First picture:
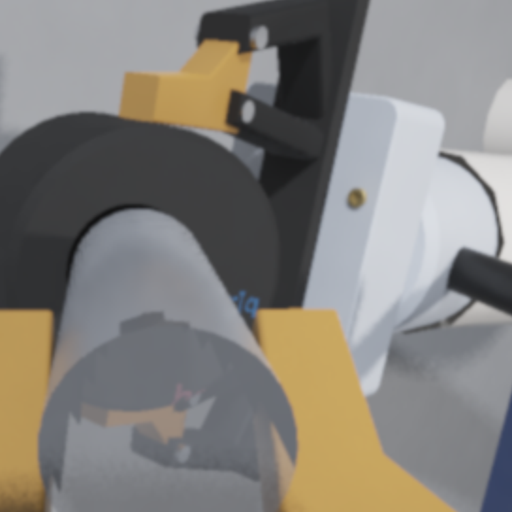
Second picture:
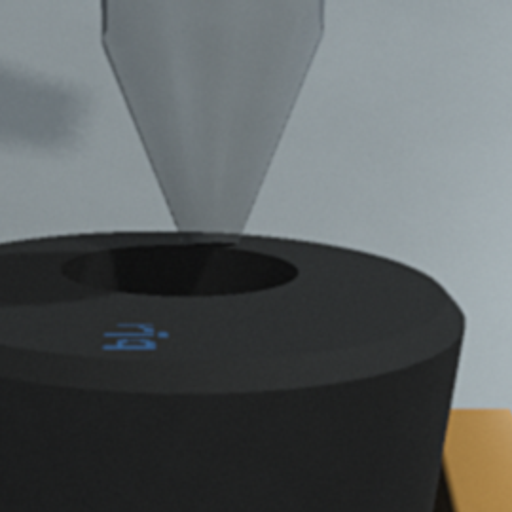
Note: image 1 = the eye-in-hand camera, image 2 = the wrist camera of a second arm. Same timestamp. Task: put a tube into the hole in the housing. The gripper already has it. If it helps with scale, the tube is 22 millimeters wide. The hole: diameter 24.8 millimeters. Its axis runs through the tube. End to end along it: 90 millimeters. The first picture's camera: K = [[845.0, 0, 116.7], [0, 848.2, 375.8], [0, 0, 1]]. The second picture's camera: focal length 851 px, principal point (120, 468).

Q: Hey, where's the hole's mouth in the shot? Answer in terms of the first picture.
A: (129, 269)

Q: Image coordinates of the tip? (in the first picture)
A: (135, 255)

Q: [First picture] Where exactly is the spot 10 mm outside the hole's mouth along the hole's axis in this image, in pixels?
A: (146, 282)

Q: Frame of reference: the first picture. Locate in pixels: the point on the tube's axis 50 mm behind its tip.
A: (146, 326)

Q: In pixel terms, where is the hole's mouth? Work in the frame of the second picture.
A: (178, 267)

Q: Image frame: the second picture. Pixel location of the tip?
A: (210, 245)

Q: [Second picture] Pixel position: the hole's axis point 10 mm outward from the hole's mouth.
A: (181, 166)

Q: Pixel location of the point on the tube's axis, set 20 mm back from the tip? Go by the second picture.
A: (211, 39)

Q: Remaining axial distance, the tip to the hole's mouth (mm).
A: 2 mm

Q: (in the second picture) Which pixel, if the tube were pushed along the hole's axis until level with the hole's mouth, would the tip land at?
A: (209, 267)

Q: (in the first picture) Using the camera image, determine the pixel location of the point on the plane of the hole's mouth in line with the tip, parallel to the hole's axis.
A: (131, 252)

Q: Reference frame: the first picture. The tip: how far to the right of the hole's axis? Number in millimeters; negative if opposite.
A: 0

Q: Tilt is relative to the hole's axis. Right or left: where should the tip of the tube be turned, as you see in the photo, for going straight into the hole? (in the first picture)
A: left

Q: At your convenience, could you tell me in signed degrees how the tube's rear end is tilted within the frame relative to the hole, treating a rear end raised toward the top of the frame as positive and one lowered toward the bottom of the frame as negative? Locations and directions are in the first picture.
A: +2°

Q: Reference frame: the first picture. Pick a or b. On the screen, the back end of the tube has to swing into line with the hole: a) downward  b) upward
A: a

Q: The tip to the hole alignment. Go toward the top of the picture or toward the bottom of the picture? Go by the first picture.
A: Down

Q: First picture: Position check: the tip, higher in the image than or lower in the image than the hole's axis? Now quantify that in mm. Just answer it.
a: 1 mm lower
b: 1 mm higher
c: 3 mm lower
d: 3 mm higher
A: d

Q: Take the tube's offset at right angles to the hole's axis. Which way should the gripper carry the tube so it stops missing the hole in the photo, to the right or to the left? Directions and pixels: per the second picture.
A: It should carry it to the left.

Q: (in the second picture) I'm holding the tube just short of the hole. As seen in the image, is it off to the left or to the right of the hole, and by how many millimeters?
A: To the right, 3 mm
